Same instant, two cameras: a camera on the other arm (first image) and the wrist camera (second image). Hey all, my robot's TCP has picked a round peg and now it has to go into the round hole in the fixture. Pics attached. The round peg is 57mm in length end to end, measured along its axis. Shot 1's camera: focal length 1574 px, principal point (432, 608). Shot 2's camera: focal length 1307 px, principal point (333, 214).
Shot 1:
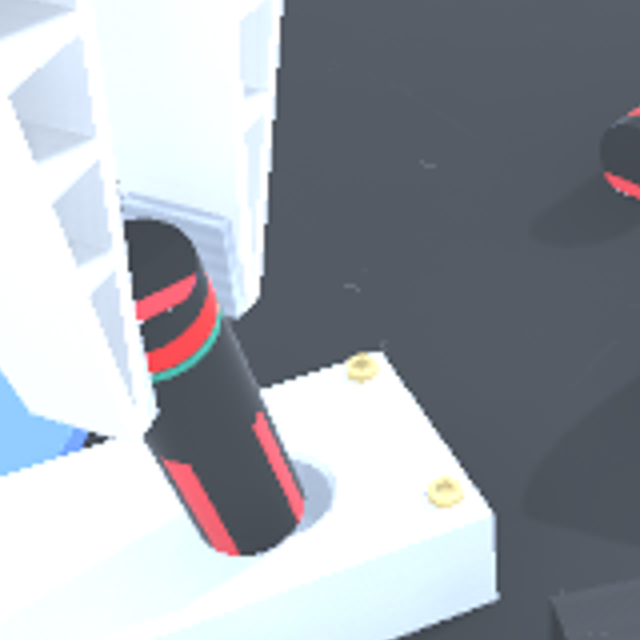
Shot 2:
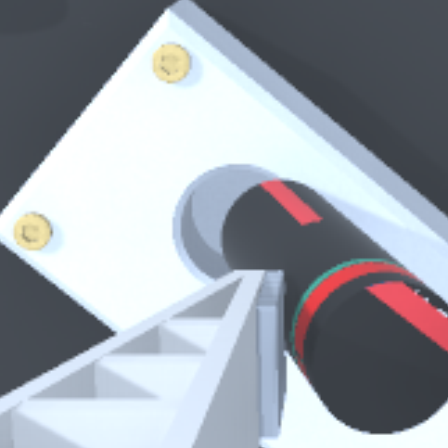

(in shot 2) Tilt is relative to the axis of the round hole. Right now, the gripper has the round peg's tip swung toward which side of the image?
Left

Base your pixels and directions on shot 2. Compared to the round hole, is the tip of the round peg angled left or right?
Left.

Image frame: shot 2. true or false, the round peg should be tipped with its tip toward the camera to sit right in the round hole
true

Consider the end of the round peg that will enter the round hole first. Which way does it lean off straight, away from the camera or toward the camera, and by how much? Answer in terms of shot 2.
Away from the camera, 6°

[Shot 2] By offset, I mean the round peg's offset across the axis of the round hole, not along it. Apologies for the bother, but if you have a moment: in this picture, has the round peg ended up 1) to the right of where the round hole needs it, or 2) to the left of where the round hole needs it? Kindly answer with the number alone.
1
